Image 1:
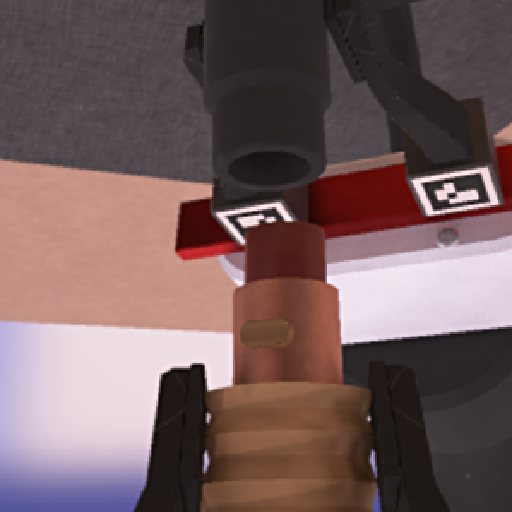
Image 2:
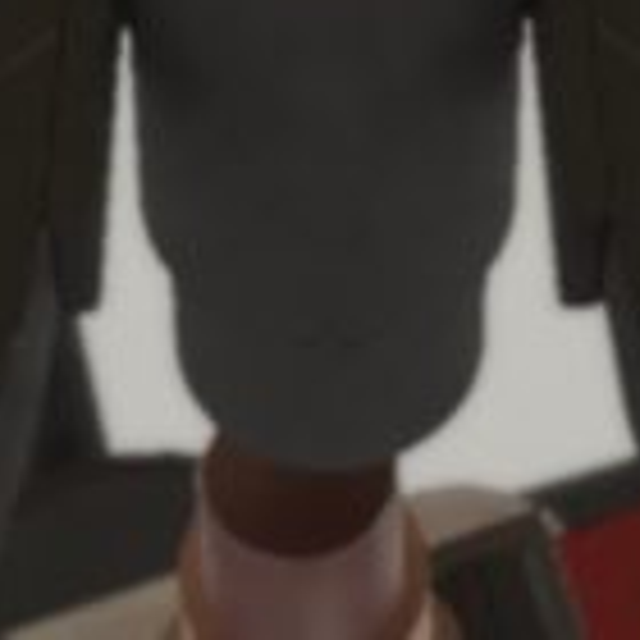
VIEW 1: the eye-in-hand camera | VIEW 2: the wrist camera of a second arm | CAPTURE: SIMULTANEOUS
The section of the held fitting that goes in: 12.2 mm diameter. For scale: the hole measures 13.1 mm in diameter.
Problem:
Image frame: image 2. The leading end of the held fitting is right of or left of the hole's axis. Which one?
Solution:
left

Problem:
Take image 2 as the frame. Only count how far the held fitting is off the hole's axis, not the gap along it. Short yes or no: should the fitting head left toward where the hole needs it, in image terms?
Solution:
No
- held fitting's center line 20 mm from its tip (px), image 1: (287, 369)
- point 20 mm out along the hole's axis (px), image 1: (272, 294)
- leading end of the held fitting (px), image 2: (298, 467)

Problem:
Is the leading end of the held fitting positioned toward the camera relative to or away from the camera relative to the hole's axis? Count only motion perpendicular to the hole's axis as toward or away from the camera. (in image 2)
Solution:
toward
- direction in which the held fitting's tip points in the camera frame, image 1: [0.00, -0.90, 0.44]

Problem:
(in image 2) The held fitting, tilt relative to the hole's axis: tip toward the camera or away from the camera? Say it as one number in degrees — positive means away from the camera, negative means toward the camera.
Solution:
1
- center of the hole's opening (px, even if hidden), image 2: (329, 332)
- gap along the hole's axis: 11 mm
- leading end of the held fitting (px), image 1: (284, 233)
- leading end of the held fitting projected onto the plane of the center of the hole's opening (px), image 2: (295, 342)
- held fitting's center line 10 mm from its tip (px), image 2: (304, 579)
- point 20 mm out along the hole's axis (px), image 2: (332, 559)
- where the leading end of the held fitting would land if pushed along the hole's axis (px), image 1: (282, 168)
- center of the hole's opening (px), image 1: (269, 169)
